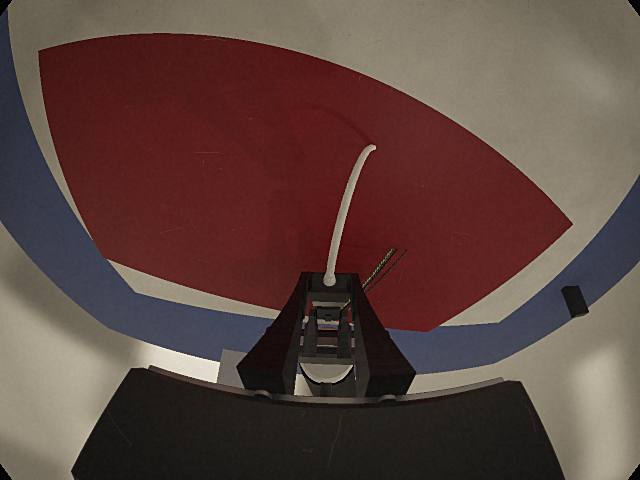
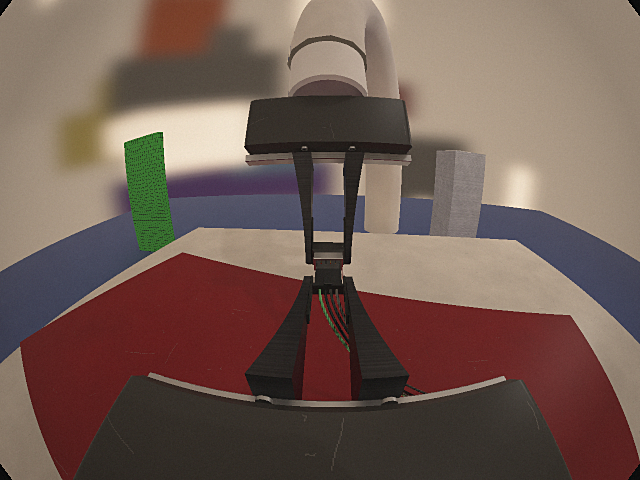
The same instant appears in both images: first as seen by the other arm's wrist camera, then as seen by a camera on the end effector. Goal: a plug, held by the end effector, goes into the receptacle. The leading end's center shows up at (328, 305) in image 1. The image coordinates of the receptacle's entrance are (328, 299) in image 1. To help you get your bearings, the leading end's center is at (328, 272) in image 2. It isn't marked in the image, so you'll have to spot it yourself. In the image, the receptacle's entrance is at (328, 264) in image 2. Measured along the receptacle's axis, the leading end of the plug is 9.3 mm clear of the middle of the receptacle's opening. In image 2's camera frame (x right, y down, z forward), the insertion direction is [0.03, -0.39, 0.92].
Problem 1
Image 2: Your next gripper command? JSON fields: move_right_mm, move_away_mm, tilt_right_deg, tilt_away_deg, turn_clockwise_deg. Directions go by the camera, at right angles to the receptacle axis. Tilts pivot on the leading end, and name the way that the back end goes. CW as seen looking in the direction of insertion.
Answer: {"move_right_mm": 0.0, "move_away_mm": -0.1, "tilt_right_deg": 0, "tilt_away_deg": 0, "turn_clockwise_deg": 0}
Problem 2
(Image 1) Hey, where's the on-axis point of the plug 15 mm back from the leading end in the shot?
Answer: (328, 314)
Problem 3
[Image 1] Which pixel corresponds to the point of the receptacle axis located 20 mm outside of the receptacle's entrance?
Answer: (328, 311)
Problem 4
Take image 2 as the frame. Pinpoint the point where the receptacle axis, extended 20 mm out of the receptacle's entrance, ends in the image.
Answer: (328, 282)
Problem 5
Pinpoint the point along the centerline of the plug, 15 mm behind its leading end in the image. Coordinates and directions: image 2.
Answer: (328, 286)
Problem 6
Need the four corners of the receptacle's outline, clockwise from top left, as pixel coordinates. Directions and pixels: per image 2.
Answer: (315, 260), (340, 260), (340, 268), (316, 268)
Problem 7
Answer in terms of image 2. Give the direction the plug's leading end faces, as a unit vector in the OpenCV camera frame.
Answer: [0.03, -0.39, 0.92]
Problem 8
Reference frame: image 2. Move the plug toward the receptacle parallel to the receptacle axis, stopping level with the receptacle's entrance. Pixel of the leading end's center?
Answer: (328, 264)
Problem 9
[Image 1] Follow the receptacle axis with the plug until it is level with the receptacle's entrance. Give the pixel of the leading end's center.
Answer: (328, 299)
